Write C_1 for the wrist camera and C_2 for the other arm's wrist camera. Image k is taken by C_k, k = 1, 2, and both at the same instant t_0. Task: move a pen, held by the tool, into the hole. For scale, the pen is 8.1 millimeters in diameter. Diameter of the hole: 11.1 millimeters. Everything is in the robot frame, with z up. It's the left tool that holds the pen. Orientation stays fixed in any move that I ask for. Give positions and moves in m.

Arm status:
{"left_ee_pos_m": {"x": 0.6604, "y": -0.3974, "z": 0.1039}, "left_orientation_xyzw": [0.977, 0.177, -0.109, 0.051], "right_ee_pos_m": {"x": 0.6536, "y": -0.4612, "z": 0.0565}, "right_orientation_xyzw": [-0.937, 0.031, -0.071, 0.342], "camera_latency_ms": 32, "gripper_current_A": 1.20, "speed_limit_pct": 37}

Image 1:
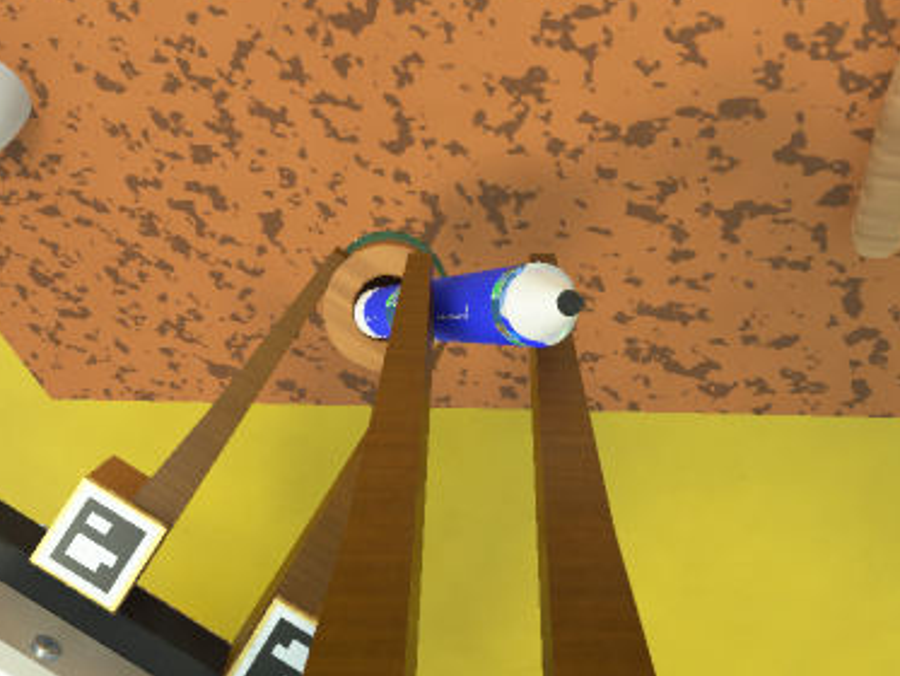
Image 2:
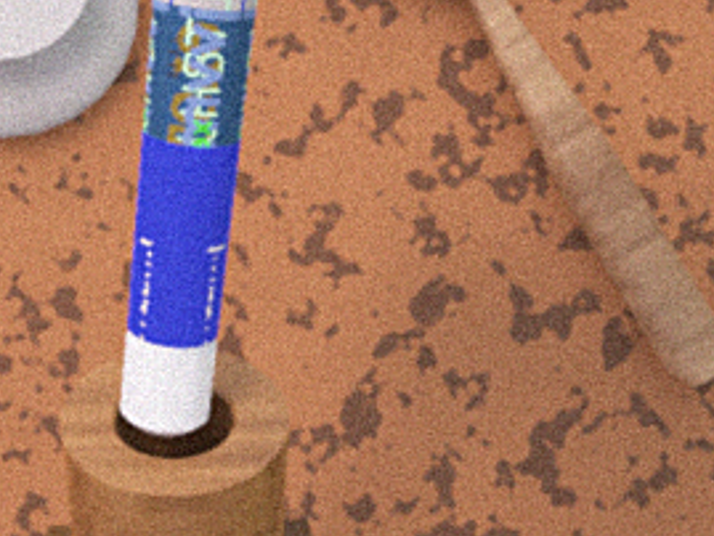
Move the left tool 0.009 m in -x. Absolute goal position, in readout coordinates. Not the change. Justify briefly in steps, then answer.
Now at {"x": 0.6604, "y": -0.3974, "z": 0.1039}
Move by {"x": -0.0090, "y": 0.0000, "z": 0.0000}
x: 0.6604 - 0.0090 = 0.6514
y: -0.3974 + 0.0000 = -0.3974
z: 0.1039 + 0.0000 = 0.1039
=> {"x": 0.6514, "y": -0.3974, "z": 0.1039}
